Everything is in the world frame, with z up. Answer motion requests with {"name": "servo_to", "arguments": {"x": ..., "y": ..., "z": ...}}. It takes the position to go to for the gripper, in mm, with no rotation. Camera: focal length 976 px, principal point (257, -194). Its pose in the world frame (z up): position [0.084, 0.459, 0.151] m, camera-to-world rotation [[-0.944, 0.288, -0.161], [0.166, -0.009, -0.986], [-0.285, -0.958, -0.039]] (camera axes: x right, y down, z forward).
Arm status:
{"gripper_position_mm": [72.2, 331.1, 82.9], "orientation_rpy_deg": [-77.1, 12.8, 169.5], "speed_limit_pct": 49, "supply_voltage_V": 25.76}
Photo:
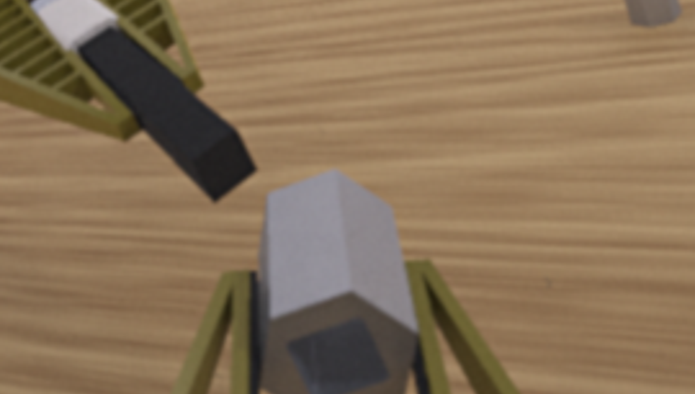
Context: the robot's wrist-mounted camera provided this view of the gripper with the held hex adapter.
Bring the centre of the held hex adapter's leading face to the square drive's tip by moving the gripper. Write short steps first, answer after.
Now at [72.2, 331.1, 82.9]
Move by [9.9, -31.1, 1.4]
x: 72.2 + 9.9 = 82.1
y: 331.1 - 31.1 = 300.0
z: 82.9 + 1.4 = 84.3
=> {"name": "servo_to", "arguments": {"x": 82.1, "y": 300.0, "z": 84.3}}

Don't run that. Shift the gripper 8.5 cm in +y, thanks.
{"name": "servo_to", "arguments": {"x": 72.2, "y": 416.1, "z": 82.9}}
